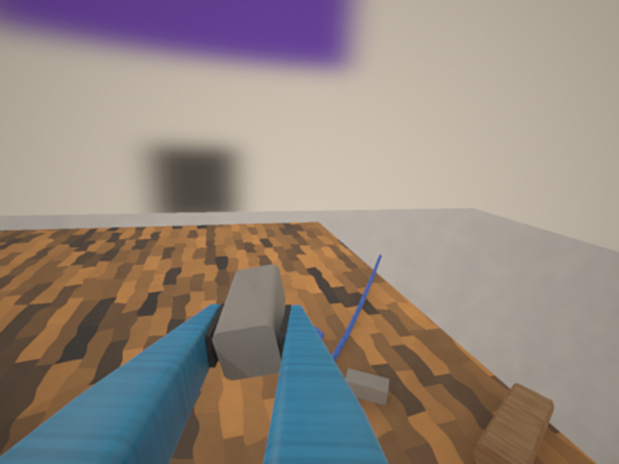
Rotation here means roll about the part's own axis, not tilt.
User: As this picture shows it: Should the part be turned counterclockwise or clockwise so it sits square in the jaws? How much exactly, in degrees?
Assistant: 8 degrees clockwise
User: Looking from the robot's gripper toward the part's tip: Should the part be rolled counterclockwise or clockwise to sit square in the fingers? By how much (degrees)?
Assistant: 8 degrees clockwise
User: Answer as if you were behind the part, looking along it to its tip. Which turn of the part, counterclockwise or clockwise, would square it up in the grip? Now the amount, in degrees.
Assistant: 8 degrees clockwise
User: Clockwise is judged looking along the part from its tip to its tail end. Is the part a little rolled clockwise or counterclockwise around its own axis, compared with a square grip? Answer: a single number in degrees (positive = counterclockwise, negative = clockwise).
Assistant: -8
